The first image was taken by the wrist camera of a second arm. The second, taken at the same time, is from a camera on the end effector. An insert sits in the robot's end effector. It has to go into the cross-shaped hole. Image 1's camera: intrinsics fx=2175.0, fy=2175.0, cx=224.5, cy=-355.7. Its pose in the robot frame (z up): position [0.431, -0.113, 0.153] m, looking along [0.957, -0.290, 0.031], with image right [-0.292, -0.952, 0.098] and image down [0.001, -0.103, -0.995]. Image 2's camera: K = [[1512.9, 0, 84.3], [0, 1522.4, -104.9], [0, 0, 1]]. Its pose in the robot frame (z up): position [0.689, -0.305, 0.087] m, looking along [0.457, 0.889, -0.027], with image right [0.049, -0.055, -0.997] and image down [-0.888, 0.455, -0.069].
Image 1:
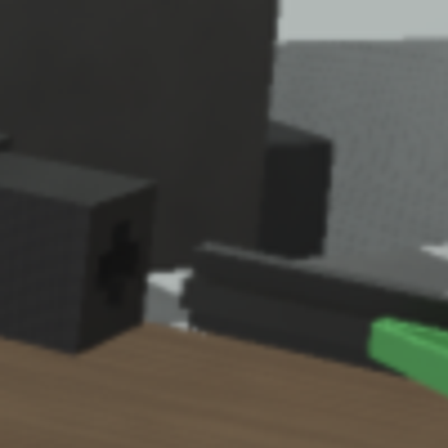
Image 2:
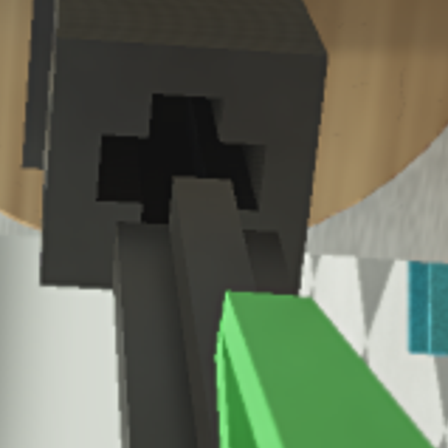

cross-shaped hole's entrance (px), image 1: (118, 266)
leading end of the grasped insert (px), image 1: (197, 285)
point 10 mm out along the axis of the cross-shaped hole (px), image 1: (183, 281)
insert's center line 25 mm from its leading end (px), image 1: (369, 322)
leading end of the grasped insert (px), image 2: (194, 252)
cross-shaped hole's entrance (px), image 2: (180, 173)
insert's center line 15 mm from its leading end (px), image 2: (214, 377)
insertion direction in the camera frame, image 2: [-0.01, -0.25, 0.97]
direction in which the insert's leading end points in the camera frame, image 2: [-0.01, -0.25, 0.97]
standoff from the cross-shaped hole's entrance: 12.3 mm
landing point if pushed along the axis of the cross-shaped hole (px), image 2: (181, 174)
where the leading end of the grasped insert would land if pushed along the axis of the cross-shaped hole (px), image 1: (117, 267)
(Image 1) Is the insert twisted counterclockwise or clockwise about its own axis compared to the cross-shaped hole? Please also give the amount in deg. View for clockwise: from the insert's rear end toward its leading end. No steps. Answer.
0°
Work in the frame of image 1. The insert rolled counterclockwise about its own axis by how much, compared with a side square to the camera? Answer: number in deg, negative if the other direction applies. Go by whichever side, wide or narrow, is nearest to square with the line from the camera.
+16
